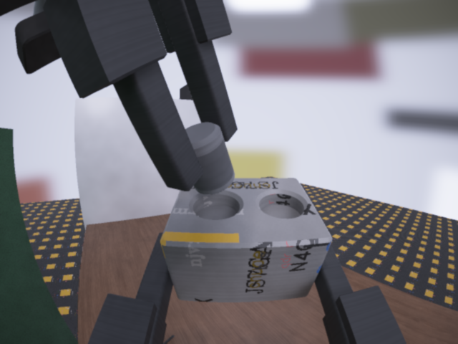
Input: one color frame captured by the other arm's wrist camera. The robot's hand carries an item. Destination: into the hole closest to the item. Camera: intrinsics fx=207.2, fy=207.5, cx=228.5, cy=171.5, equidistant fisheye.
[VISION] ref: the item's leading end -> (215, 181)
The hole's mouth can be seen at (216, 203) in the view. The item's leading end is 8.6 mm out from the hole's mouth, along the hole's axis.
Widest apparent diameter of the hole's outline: 47 px
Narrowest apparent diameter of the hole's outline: 26 px
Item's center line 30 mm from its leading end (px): (196, 136)
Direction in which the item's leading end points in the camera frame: [0.26, 0.75, 0.61]
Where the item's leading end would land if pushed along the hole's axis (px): (215, 194)
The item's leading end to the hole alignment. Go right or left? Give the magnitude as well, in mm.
Right, 0.2 mm
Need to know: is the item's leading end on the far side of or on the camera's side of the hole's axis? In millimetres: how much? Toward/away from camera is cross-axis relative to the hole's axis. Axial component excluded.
Far side, 8.7 mm
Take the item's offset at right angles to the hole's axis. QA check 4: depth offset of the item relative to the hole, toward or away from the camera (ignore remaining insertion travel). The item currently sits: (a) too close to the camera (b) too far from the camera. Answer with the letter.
b
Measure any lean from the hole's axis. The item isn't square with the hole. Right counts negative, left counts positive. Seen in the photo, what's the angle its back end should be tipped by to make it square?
-16°
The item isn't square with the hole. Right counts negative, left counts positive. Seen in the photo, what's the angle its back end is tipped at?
16°
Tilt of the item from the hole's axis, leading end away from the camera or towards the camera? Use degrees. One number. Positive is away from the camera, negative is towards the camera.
13
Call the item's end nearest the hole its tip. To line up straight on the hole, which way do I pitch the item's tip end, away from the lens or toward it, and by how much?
Toward the lens, 13°
